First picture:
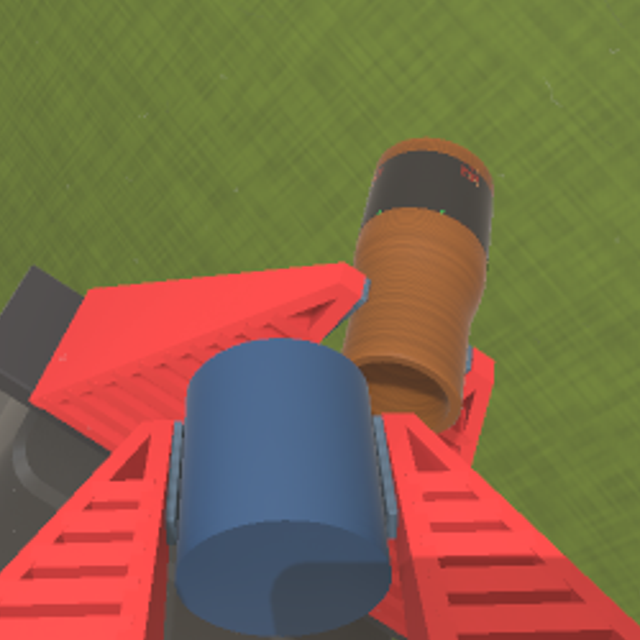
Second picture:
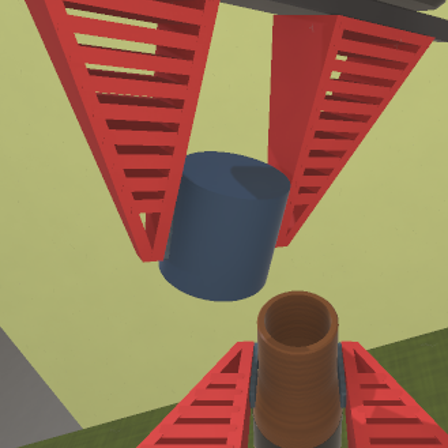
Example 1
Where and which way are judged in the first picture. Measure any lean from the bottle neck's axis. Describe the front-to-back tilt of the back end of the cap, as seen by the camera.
Leaning toward the camera

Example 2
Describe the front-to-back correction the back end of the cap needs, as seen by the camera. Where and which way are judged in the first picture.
Leaning away from the camera

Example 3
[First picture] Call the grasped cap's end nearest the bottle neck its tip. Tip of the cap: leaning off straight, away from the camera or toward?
Away

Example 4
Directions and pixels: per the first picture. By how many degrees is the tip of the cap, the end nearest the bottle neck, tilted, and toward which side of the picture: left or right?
16° to the left

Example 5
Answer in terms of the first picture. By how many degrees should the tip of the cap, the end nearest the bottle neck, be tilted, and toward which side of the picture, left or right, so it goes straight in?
16° to the right

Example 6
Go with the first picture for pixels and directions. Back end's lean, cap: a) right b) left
a

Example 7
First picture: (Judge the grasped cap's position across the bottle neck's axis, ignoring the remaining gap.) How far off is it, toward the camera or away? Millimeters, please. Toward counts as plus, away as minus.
+11.2 mm

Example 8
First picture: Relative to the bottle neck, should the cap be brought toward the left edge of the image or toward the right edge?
It should be brought toward the right edge.

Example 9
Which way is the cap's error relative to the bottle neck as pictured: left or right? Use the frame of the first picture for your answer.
Left
